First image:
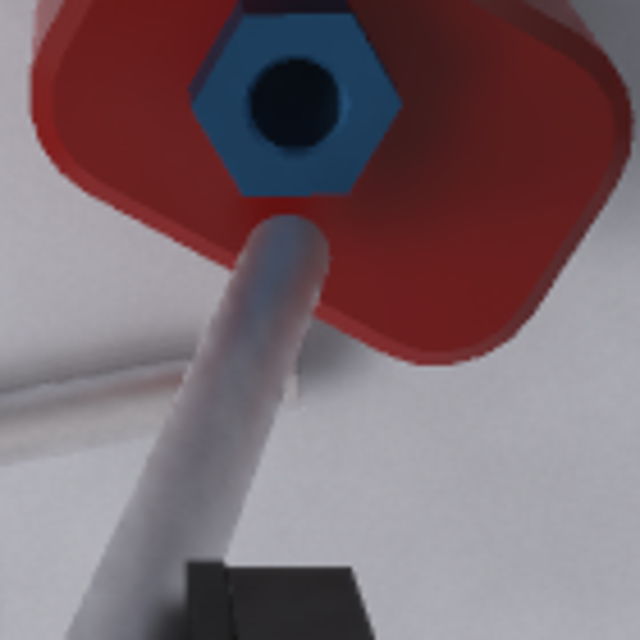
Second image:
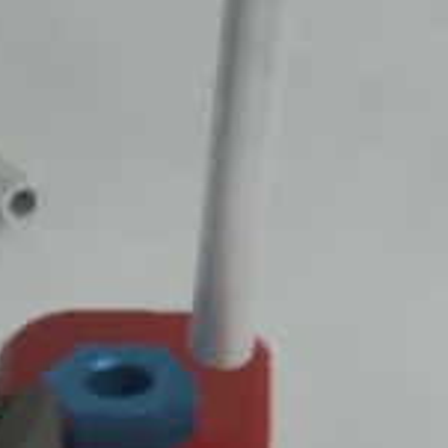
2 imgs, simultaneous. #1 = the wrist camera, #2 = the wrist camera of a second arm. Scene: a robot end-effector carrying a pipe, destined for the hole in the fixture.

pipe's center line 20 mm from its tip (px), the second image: [237, 192]
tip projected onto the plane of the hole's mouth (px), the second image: [220, 354]
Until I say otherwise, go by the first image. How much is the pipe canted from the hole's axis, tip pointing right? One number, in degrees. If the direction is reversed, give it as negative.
10.0
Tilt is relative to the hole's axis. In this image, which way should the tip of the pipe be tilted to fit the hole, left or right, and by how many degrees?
Left, 10.0 degrees
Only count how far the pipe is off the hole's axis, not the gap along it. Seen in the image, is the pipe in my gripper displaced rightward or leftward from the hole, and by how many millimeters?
Leftward, 3 mm
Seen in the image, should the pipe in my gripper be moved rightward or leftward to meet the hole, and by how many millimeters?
Rightward, 3 mm
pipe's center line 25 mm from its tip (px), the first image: [243, 363]
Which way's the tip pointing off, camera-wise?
Away from the camera.
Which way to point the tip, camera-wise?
Toward the camera.
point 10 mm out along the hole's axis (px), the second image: [116, 292]
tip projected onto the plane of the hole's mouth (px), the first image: [286, 253]
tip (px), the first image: [287, 256]
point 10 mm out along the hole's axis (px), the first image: [305, 141]
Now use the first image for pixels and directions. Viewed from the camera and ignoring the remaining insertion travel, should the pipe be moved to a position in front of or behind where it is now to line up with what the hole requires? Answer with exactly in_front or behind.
in_front
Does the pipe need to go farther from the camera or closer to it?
Closer to the camera, by 11 mm.
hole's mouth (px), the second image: [118, 378]
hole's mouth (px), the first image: [296, 106]
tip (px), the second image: [220, 348]
